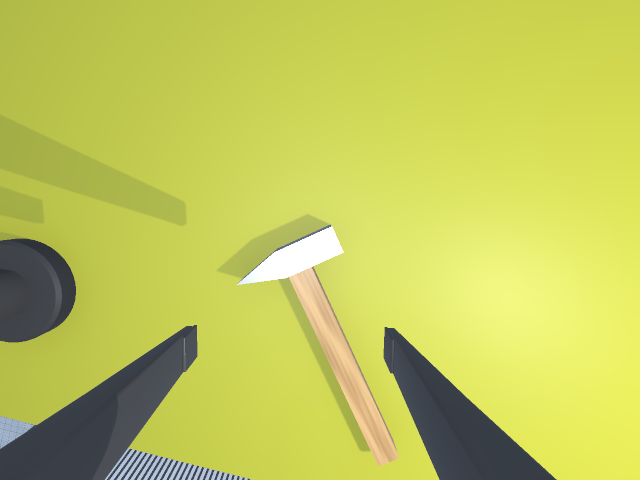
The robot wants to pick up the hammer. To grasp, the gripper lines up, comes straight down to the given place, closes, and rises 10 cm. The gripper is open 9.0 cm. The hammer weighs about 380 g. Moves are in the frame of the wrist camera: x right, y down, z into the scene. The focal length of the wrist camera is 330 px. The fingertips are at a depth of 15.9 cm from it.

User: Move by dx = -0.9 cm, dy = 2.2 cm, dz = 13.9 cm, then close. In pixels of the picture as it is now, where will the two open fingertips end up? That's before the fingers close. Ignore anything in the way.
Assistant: (245, 317) and (344, 318)

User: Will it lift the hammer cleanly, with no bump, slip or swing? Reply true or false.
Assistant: true

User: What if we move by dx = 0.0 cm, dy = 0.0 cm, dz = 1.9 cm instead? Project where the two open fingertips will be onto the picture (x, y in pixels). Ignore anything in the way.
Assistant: (210, 329) and (377, 331)

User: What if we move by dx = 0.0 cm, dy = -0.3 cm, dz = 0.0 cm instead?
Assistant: (197, 333) and (383, 335)

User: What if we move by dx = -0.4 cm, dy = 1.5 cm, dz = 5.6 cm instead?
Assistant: (223, 337) and (361, 338)

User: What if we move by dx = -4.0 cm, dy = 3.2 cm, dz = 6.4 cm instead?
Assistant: (173, 359) and (306, 360)

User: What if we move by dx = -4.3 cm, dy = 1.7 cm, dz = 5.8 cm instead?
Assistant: (164, 338) and (301, 340)

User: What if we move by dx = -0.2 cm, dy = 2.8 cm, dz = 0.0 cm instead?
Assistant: (193, 399) and (380, 400)

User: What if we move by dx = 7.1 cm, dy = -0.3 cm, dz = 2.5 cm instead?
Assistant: (341, 321) and (501, 323)

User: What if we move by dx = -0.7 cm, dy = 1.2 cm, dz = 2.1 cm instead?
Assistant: (199, 350) and (364, 352)
